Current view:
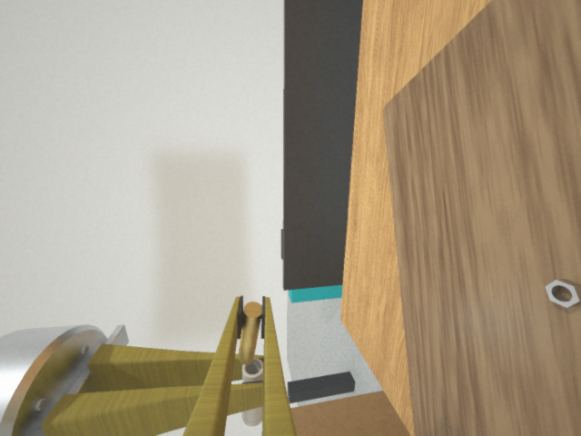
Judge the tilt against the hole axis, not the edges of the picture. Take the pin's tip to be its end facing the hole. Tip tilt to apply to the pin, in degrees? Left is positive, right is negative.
-6°
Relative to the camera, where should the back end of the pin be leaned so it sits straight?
Away from the camera
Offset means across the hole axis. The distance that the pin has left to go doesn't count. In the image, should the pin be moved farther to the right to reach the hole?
Yes
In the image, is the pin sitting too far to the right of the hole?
No
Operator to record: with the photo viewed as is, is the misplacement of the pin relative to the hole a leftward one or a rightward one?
Leftward
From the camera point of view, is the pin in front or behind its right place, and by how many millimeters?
Behind, 3 mm
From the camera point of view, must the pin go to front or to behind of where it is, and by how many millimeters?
To front, 3 mm
